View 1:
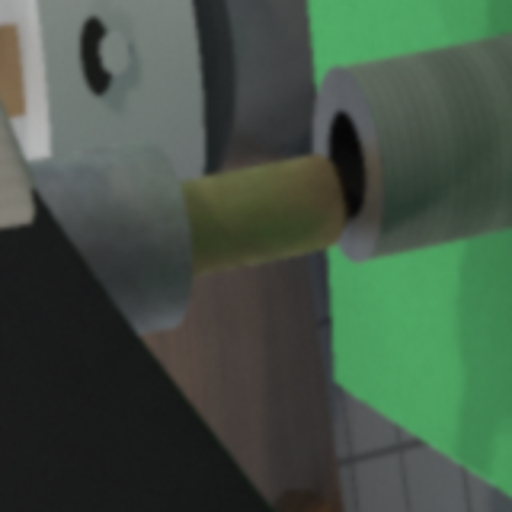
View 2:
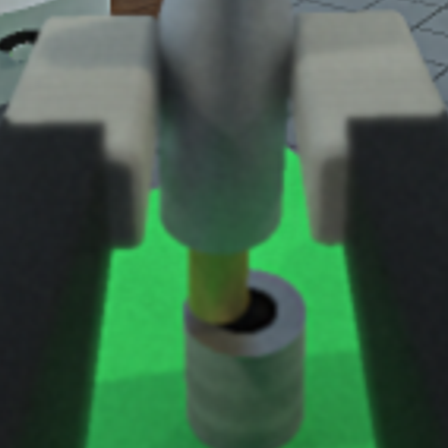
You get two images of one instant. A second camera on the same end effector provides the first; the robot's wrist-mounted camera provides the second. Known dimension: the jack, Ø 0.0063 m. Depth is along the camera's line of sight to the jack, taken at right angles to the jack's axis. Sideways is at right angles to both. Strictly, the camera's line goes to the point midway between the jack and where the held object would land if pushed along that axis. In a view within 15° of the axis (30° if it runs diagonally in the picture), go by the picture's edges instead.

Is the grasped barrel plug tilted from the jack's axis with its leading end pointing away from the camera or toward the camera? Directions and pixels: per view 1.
Away

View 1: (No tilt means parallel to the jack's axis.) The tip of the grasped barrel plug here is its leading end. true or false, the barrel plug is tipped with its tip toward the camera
false

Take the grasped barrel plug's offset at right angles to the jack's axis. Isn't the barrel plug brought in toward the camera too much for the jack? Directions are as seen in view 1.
No

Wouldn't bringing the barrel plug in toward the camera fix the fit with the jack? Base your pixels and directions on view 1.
Yes

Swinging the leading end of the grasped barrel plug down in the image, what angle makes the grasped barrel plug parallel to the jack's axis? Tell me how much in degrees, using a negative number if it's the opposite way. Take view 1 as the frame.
2

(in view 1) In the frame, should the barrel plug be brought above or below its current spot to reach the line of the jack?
Above

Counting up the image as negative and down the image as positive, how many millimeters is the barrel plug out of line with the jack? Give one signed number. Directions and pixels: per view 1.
+1.8 mm
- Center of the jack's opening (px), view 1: (347, 164)
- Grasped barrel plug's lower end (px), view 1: (336, 197)
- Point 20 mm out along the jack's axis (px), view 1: (2, 219)
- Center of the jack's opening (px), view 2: (244, 310)
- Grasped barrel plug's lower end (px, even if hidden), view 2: (217, 306)
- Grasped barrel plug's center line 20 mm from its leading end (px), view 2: (223, 123)
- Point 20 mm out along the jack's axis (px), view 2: (242, 115)
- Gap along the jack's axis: 0.3 mm
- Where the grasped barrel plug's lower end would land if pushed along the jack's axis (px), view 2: (217, 309)
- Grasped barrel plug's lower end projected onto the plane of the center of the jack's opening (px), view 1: (341, 196)

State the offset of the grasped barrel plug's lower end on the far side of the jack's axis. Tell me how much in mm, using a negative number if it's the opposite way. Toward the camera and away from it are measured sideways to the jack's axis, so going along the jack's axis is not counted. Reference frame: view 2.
0.1
